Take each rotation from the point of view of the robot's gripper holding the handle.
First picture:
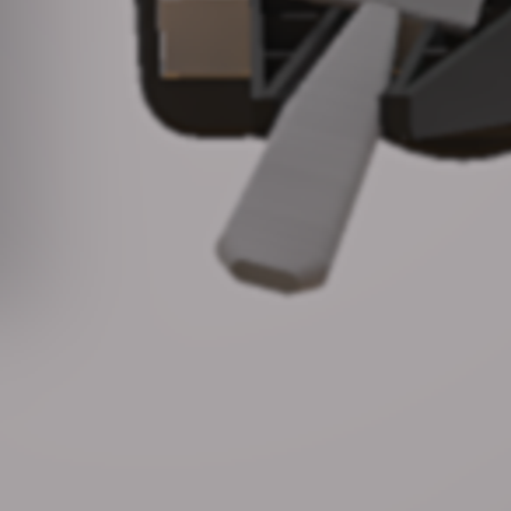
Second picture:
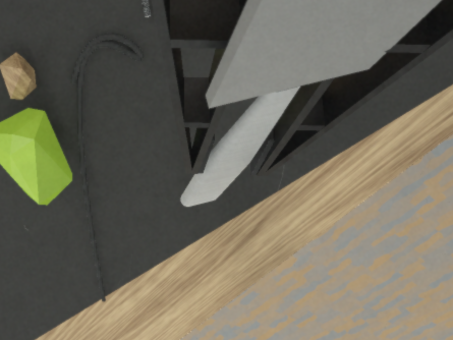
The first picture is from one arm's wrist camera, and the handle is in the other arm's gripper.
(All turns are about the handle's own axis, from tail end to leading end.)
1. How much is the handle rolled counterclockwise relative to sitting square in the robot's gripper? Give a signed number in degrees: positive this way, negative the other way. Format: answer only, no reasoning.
+16

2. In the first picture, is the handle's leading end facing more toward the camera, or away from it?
Toward

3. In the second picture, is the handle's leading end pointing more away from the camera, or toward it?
Away
